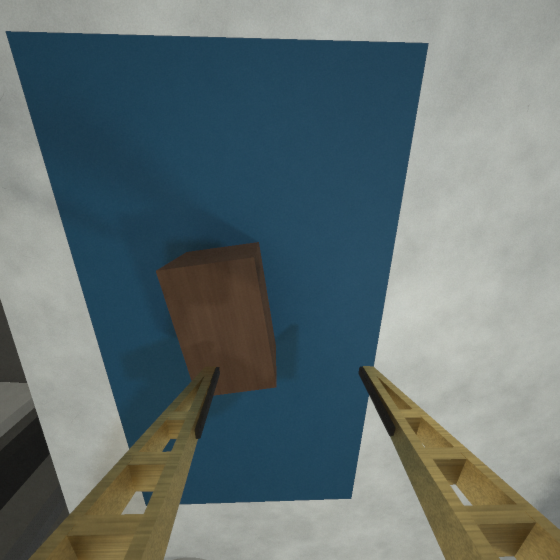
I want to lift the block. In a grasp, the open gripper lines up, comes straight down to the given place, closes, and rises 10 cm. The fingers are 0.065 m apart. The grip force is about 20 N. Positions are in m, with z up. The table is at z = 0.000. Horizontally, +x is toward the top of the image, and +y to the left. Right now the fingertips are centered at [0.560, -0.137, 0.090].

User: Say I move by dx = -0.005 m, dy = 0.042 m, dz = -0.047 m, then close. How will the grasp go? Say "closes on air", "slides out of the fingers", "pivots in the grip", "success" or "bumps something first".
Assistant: success
